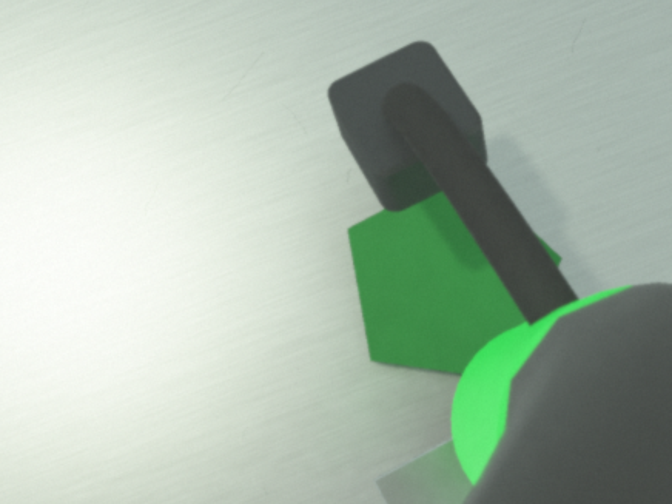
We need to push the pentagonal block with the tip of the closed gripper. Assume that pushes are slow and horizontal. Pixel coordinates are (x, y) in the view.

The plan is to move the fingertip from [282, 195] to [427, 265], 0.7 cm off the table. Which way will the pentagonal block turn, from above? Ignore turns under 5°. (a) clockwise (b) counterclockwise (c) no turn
c

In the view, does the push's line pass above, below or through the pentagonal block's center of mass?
Through it

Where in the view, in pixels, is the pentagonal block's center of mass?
[448, 279]
